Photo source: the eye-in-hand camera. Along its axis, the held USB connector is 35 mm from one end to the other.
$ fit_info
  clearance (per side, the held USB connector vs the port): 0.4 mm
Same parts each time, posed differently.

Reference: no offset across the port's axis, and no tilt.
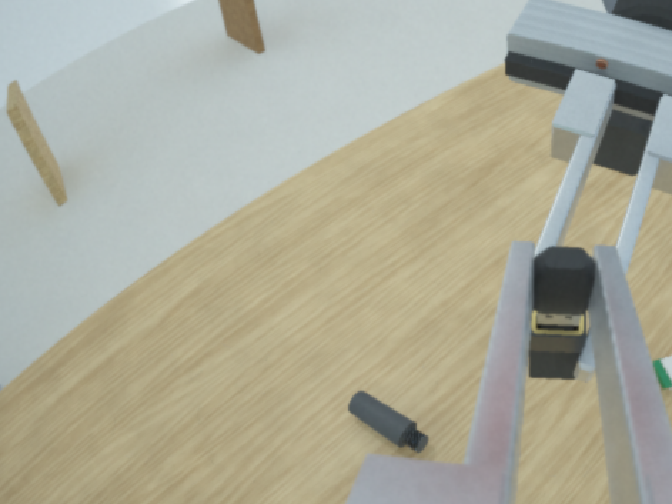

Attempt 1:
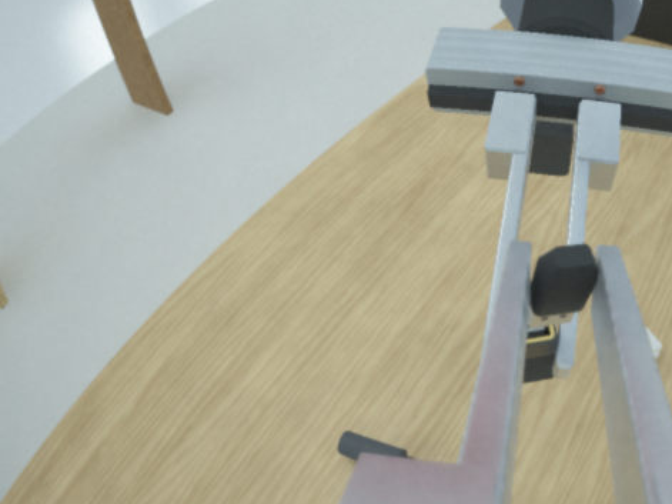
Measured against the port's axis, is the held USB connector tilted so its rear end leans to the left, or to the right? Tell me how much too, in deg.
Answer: 7.6° right
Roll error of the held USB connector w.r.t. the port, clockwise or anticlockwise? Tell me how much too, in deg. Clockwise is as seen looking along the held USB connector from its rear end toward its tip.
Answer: 1.4° anticlockwise
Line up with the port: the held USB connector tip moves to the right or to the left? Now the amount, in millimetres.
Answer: 5 mm left
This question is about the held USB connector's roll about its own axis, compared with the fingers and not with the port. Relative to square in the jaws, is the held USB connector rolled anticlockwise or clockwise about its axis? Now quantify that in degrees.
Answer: 14.8° anticlockwise
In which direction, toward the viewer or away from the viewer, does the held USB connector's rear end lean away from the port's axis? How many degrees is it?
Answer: 2.0° away

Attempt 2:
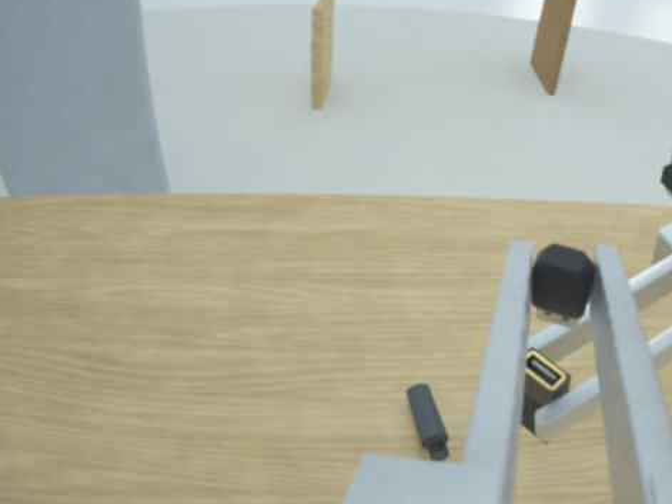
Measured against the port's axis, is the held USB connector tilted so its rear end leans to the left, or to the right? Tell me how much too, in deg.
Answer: 0.1° left
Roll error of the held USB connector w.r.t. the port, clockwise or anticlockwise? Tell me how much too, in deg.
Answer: 23.4° anticlockwise
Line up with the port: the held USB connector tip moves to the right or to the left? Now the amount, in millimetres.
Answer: 3 mm left
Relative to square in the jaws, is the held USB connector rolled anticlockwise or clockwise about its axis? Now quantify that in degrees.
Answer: 15.0° clockwise
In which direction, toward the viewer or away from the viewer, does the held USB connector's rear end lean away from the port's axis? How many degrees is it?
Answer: 11.8° toward

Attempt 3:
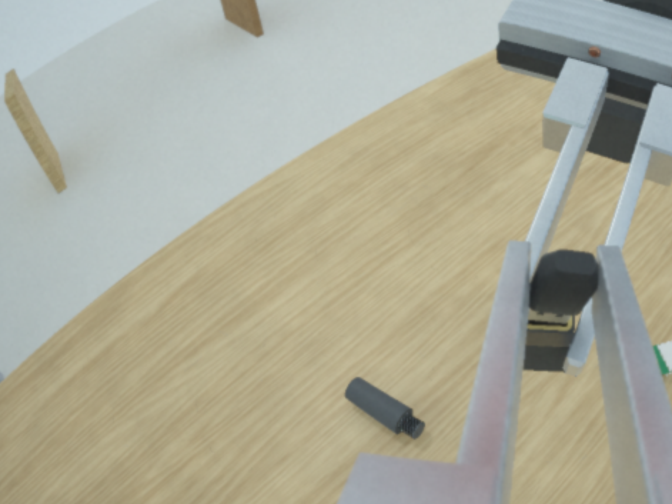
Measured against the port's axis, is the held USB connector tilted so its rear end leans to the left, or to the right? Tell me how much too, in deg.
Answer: 9.5° right
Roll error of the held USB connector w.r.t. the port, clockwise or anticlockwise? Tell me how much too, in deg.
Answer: 0.0°
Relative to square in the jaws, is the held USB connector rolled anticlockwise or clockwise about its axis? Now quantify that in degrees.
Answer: 0.0°
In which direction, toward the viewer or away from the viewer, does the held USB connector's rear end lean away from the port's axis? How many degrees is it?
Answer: 0.2° toward

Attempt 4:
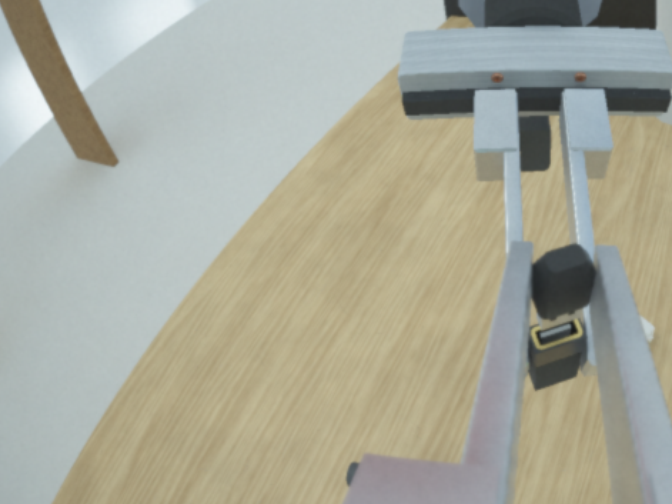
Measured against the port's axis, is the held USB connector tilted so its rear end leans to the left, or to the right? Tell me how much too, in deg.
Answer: 0.2° left
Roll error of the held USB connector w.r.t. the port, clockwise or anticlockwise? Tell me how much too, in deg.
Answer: 0.0°
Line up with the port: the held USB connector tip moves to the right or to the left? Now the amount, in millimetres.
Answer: 0 mm
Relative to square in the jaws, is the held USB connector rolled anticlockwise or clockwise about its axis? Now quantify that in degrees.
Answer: 22.5° anticlockwise
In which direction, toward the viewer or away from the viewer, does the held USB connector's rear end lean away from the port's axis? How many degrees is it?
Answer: 0.0°

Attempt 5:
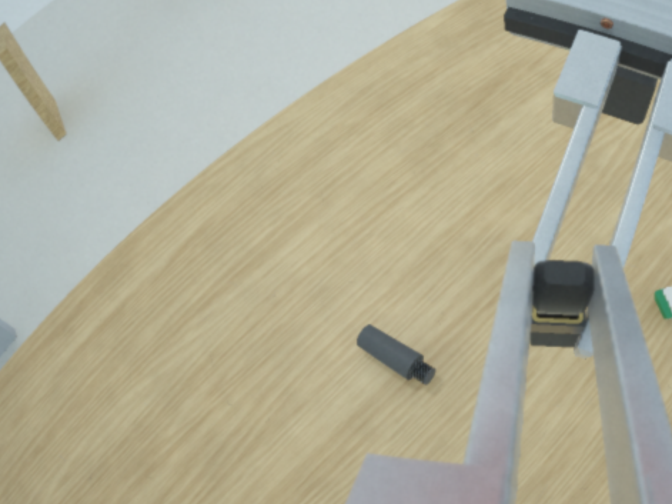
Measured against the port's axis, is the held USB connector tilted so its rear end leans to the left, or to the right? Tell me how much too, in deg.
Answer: 0.1° left
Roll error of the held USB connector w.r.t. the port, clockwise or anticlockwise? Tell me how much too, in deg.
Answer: 0.0°
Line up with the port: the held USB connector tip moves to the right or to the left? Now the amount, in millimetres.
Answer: 0 mm
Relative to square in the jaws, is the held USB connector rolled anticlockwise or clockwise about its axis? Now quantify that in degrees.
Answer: 0.0°
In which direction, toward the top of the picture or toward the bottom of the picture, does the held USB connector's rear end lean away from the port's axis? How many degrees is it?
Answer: 0.1° up

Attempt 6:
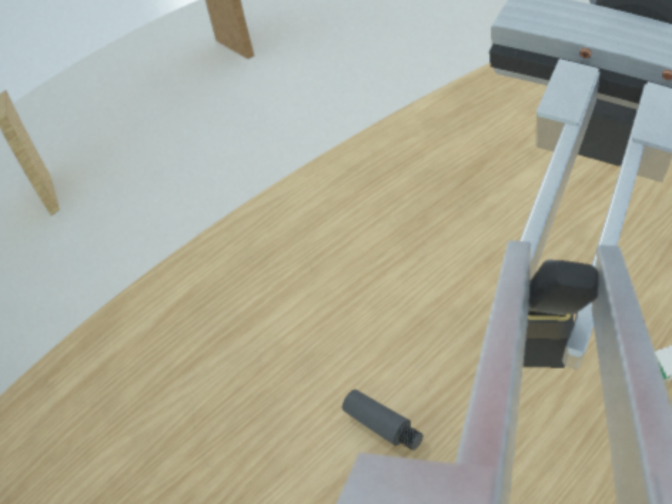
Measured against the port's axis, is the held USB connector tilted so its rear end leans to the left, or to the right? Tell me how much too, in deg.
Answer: 10.9° right
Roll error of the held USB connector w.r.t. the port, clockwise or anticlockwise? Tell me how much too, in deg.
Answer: 2.8° clockwise
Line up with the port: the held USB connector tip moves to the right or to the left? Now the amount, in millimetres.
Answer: 0 mm
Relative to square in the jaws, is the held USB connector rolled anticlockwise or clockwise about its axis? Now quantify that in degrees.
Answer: 2.5° clockwise
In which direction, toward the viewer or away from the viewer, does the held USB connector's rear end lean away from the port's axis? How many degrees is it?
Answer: 11.7° toward

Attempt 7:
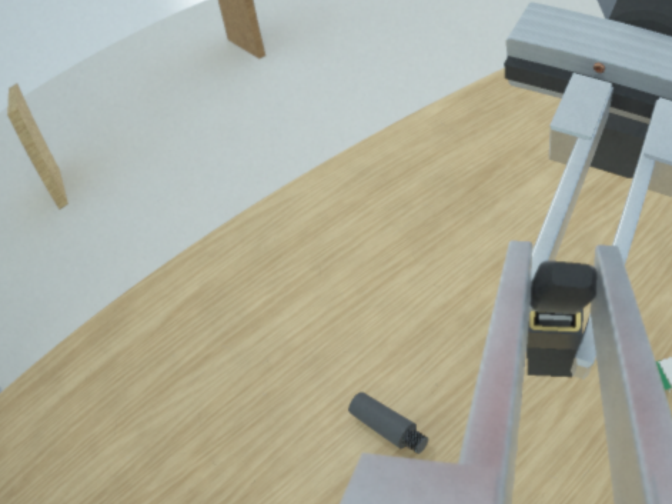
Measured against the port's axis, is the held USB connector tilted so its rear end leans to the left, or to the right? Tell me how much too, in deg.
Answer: 7.4° right
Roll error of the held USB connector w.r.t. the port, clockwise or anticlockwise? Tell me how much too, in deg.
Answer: 0.0°
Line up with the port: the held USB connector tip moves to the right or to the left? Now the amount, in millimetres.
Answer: 2 mm right
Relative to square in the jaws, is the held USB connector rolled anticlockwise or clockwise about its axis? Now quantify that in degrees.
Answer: 0.8° clockwise
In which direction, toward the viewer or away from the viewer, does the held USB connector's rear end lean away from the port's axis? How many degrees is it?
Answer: 12.7° toward
